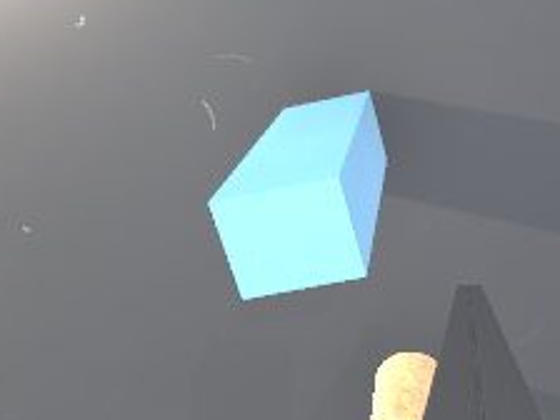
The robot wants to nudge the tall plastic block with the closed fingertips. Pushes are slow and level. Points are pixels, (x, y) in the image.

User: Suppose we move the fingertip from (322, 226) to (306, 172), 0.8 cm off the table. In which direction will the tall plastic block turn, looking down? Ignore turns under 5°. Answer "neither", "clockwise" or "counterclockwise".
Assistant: clockwise
